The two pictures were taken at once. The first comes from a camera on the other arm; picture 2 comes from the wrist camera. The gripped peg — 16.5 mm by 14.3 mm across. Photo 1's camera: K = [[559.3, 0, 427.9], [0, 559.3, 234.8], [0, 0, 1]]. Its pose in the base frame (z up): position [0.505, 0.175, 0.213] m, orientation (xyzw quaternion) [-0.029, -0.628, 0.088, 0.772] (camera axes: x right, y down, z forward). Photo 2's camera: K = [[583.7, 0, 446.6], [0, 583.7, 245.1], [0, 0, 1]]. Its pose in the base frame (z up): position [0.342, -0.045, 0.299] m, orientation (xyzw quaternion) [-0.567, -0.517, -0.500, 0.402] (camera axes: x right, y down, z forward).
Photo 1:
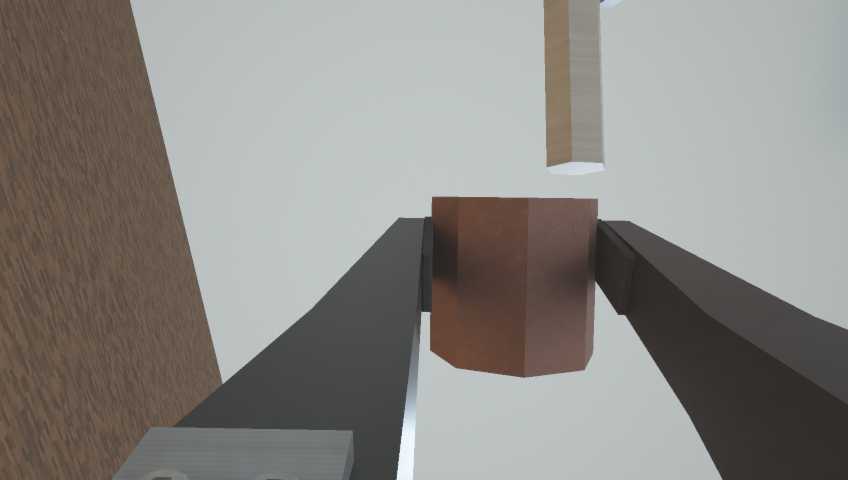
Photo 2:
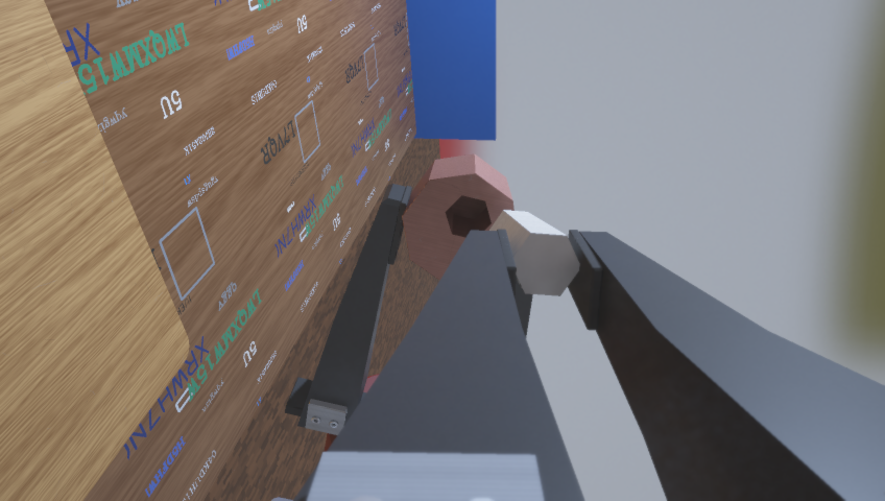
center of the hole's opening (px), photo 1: [517, 197]
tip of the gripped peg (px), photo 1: [575, 168]
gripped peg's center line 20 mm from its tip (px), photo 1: [574, 97]
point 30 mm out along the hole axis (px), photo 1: [520, 84]
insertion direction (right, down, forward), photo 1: [-0.01, 1.00, 0.07]
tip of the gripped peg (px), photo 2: [513, 231]
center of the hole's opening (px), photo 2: [468, 217]
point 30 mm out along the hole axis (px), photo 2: [468, 244]
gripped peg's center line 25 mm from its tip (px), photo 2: [522, 241]
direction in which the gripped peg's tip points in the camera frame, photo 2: [0.00, -0.14, 0.99]
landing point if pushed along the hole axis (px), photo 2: [511, 225]
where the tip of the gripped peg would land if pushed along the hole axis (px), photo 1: [575, 198]

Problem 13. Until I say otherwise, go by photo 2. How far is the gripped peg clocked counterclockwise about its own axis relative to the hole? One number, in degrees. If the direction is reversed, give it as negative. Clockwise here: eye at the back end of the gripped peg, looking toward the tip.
9.3

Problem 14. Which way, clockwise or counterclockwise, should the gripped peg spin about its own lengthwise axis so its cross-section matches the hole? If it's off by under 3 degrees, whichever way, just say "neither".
clockwise

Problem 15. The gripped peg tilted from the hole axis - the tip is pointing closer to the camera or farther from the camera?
farther

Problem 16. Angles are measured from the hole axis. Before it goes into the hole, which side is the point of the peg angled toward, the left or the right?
It's angled toward the left.

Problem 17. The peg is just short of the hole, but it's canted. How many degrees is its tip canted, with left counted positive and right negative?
+3.5°

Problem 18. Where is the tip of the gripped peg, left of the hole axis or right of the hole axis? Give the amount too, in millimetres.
14.9 mm right

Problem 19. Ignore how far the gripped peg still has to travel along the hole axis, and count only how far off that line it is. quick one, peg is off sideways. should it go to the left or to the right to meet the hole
to the left

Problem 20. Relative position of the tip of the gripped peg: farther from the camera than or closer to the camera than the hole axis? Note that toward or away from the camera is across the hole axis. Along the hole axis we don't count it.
farther

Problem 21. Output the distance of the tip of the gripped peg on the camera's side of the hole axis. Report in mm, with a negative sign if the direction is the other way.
-4.8
